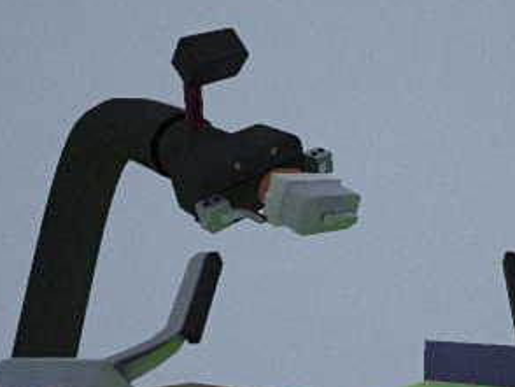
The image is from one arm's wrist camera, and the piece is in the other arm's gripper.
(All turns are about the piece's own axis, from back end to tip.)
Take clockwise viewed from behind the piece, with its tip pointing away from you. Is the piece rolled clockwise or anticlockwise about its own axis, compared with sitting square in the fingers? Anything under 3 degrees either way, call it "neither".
Anticlockwise

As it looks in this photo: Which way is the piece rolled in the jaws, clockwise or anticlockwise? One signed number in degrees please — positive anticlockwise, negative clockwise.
-23

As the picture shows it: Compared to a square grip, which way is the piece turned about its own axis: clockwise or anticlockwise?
Clockwise

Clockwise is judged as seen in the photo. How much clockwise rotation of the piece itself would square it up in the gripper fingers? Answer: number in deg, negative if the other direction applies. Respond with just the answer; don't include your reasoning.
-23
